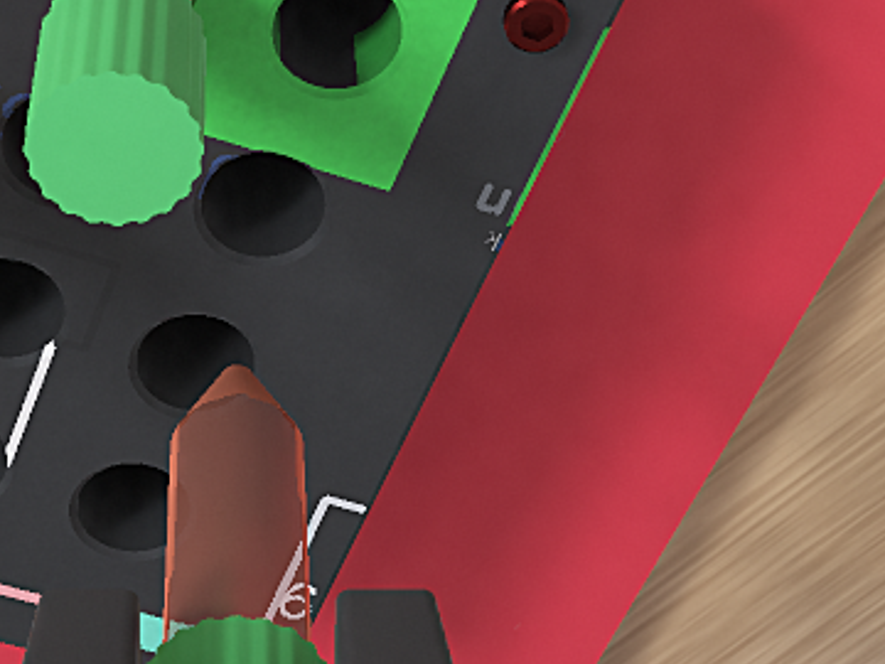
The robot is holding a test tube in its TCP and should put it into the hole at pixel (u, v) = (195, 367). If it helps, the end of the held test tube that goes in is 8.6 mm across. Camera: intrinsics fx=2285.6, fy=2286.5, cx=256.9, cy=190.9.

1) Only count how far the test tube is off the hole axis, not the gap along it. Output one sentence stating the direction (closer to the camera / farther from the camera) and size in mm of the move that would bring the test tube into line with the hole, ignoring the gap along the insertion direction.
Move it 11.8 mm farther from the camera.
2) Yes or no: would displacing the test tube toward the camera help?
No
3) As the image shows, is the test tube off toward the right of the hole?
Yes
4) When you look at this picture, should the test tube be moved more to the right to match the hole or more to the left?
left
